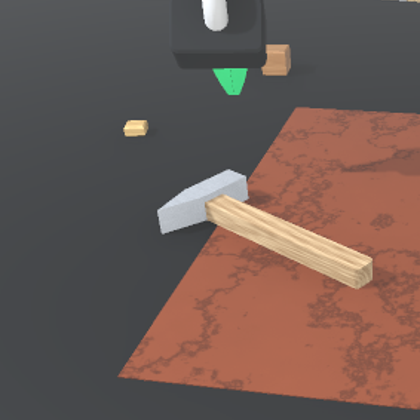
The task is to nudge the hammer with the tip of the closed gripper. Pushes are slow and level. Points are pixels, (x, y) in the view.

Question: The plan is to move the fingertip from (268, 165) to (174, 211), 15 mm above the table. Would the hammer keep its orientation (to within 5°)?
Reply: No.
